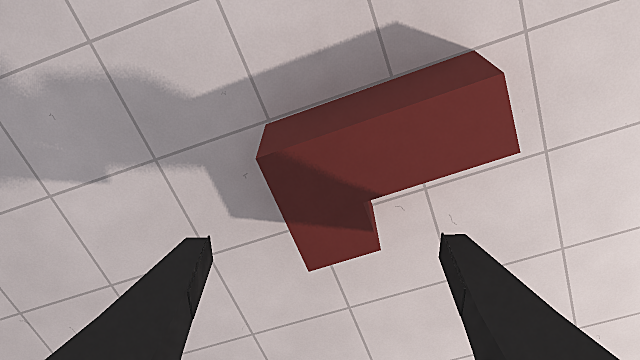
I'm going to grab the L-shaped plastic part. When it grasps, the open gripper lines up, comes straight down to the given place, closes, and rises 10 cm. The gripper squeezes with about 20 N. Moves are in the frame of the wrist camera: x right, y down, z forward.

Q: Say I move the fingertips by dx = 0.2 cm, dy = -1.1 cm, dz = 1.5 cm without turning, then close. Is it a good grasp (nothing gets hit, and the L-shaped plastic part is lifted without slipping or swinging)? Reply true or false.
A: true

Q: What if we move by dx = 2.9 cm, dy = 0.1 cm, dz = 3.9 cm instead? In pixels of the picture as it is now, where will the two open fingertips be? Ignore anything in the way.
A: (298, 238) and (485, 236)

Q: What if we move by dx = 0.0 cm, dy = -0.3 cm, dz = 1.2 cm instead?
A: (218, 235) and (432, 232)
